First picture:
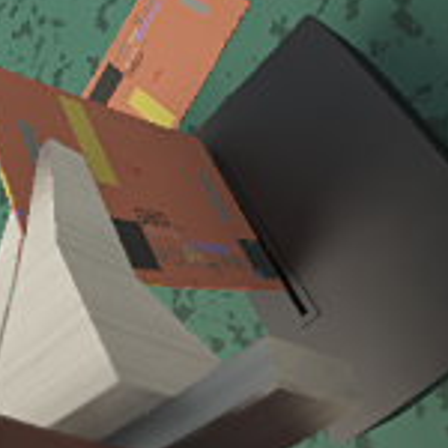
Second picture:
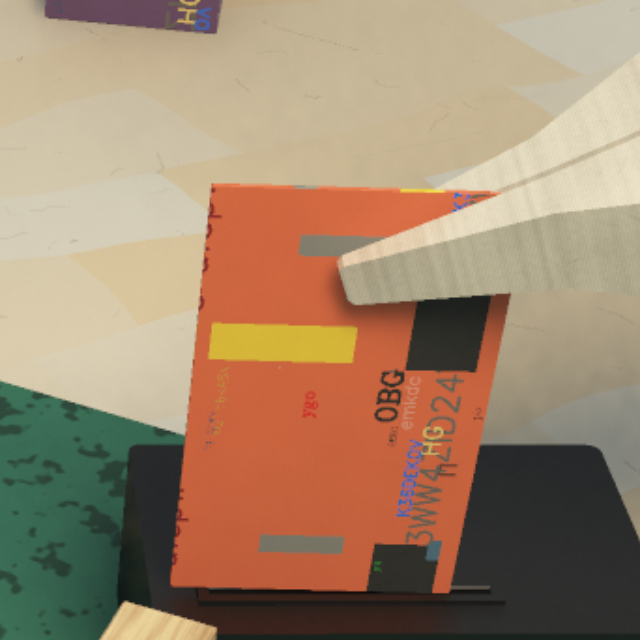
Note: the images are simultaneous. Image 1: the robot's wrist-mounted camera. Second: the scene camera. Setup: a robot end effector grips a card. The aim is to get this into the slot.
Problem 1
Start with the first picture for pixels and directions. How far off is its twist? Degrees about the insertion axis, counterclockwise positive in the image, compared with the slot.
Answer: -2.6
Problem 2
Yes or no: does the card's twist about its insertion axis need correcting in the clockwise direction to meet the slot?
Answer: No
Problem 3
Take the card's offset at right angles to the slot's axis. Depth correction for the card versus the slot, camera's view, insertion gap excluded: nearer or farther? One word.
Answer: nearer
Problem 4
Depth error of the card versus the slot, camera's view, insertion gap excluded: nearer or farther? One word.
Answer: farther
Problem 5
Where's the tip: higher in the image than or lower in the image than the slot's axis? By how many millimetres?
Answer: 5 mm higher
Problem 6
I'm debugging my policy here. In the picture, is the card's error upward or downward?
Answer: Upward
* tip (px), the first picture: [239, 210]
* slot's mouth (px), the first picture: [253, 233]
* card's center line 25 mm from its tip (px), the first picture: [186, 199]
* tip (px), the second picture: [309, 589]
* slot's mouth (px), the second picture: [350, 590]
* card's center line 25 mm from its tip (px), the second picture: [325, 483]
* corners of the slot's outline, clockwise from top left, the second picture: [212, 587], [486, 587], [488, 592], [213, 593]
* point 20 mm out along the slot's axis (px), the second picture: [364, 506]
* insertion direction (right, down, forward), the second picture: [-0.03, 0.76, 0.65]
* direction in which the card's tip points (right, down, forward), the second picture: [-0.03, 0.76, 0.65]
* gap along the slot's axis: 0 mm
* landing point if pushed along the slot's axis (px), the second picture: [309, 589]
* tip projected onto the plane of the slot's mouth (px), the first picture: [239, 210]
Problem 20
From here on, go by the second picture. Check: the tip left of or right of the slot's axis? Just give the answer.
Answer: left
